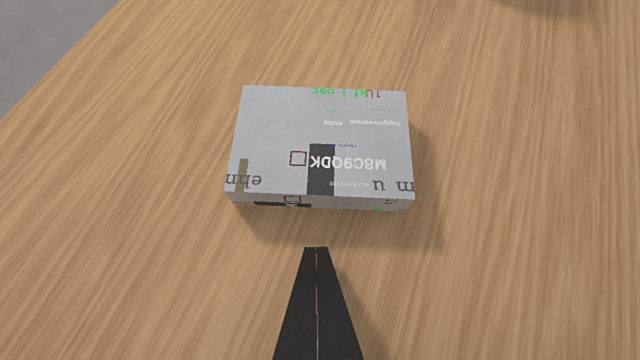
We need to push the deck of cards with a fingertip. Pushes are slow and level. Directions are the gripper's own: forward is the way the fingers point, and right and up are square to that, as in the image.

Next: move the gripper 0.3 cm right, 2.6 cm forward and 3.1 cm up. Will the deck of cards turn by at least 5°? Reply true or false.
false
